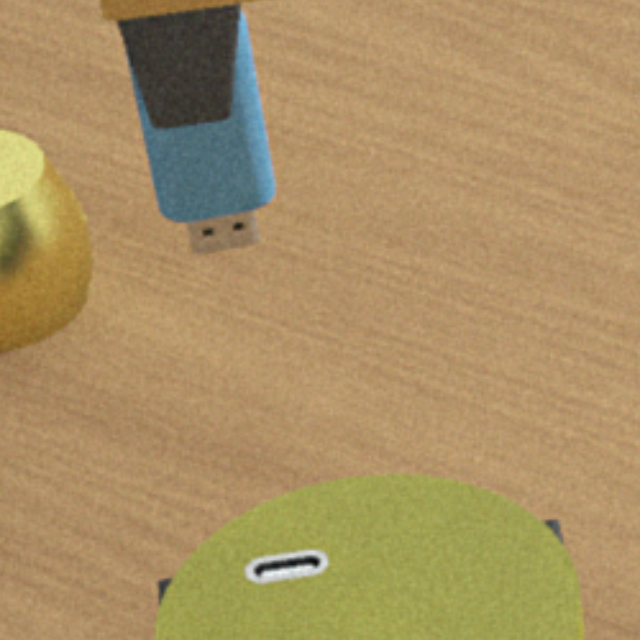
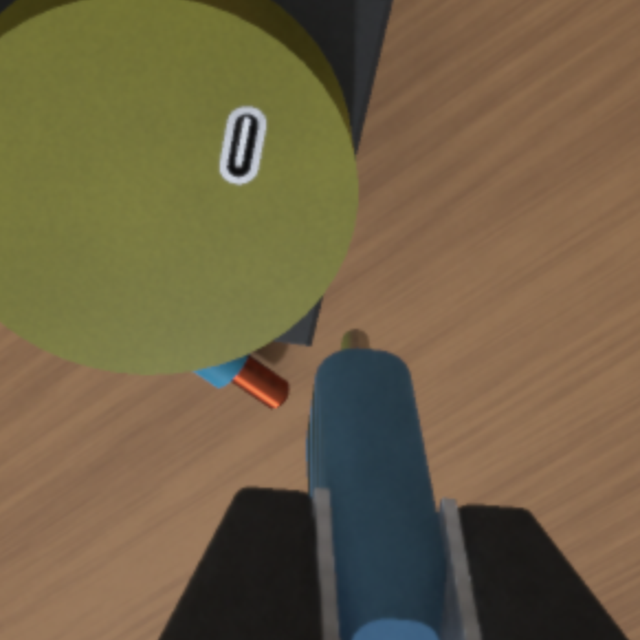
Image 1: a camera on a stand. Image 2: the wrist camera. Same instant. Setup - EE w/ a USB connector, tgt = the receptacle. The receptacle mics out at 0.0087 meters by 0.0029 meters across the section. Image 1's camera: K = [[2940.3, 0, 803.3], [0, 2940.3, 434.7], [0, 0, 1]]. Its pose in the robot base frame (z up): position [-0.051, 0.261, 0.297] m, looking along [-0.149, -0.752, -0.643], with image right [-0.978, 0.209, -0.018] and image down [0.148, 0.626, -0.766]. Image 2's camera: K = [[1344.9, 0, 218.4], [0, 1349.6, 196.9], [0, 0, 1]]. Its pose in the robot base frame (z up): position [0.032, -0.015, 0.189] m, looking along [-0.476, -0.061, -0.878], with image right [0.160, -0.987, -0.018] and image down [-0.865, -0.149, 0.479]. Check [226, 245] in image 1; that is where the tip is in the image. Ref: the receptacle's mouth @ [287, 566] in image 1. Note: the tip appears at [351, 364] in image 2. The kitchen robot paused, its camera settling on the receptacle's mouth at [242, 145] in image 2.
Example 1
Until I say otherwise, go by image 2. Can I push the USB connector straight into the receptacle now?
Not yet. Turn the USB connector 4° clockwise, as seen from its rear end. Move the USB connector 0.010 m left and 0.002 m to the near side. Then slide it straight in.
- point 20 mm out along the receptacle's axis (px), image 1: [266, 447]
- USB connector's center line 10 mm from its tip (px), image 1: [213, 178]
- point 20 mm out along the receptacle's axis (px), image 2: [242, 227]
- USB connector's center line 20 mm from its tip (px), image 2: [369, 510]
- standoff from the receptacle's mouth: 0.044 m
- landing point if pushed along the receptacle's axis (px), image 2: [326, 152]
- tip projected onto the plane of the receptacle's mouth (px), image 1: [274, 516]
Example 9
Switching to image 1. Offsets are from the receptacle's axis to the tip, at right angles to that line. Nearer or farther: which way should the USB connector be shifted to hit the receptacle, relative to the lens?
Nearer
